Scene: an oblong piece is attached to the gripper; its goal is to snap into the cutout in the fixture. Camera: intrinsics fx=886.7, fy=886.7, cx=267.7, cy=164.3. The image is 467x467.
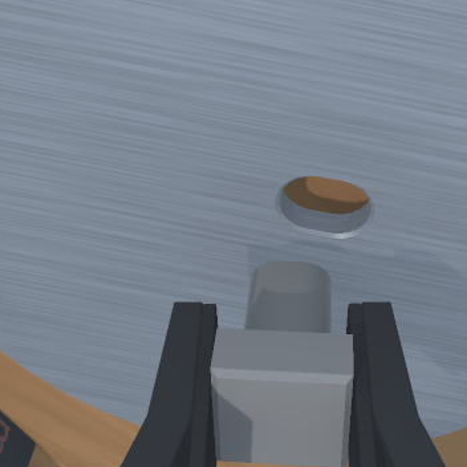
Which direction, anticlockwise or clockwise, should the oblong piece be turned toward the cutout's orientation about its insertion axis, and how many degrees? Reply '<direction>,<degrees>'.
clockwise,9
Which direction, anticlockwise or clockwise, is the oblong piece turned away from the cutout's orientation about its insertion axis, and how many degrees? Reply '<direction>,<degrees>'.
anticlockwise,9
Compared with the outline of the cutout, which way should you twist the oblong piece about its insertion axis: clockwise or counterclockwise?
Twist it clockwise.
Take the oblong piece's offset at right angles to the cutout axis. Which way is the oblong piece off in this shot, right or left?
It's off to the left.
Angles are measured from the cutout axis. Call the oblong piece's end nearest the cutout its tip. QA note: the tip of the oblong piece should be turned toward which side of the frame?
Right
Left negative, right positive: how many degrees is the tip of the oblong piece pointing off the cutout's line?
-2°
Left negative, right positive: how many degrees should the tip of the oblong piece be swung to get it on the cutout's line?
2°
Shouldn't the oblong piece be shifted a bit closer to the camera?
Yes
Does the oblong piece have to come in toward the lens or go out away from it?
in
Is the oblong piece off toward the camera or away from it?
away
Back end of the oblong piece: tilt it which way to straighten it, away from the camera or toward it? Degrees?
Away from the camera, 5°
